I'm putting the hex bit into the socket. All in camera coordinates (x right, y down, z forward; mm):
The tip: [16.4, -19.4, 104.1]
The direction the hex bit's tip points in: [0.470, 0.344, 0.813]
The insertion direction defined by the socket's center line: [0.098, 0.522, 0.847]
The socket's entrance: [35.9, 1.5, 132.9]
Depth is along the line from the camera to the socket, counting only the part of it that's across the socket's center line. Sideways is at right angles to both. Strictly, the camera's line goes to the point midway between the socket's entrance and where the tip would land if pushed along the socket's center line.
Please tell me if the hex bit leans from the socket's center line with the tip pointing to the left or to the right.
right

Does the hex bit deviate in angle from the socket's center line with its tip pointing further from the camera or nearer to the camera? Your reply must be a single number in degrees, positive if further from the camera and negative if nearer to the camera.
+13

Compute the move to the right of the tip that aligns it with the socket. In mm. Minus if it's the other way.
+16.1
